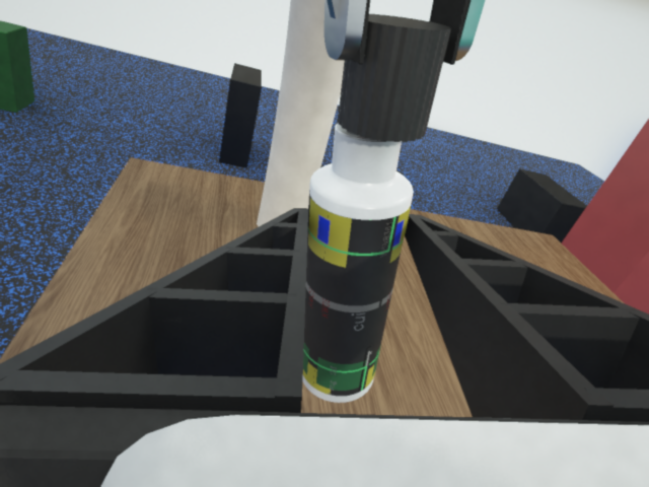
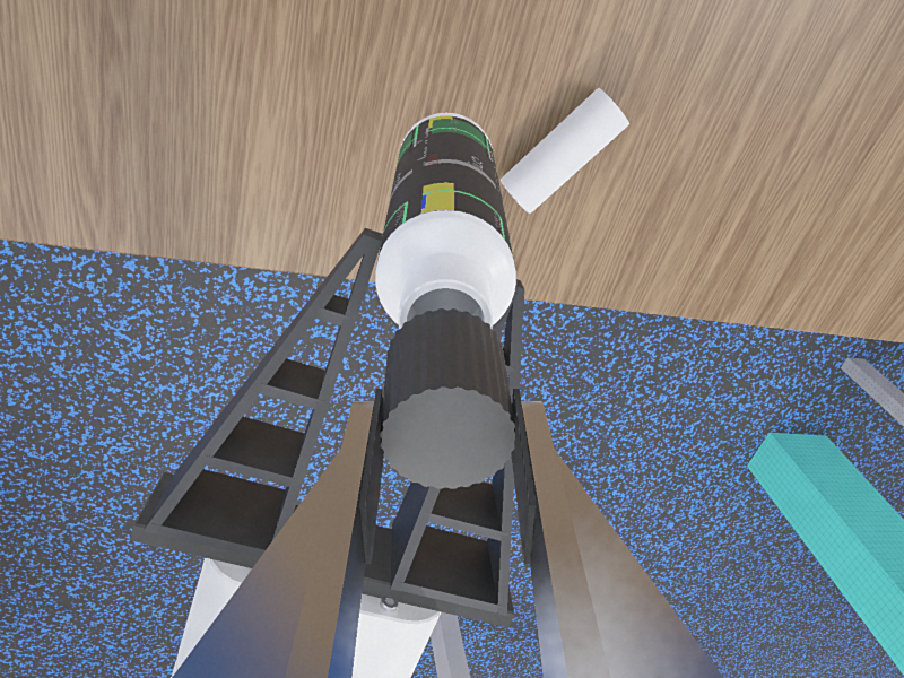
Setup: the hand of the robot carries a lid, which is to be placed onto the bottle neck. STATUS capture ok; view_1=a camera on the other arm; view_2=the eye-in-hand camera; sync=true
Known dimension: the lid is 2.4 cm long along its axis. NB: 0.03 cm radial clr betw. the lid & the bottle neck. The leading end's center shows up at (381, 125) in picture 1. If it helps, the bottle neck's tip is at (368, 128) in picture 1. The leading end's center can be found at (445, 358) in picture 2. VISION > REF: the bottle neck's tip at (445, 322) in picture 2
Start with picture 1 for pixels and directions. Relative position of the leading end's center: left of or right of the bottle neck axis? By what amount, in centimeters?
0.3 cm right
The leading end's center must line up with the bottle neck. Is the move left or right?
left
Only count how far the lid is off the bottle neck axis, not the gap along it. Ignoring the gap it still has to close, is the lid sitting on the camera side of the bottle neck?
Yes
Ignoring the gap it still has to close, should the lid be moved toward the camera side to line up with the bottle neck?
No
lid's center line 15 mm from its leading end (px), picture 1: (392, 64)
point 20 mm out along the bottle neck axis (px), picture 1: (379, 50)
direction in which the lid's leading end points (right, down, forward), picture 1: [-0.11, 0.82, 0.56]
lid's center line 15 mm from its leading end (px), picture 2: (447, 405)
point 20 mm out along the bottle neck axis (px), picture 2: (445, 381)
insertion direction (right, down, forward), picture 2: [0.00, -0.54, 0.84]
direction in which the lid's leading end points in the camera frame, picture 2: [-0.02, -0.56, 0.83]
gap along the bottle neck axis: 0.3 cm
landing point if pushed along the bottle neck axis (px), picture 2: (445, 349)
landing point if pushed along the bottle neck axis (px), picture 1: (379, 136)
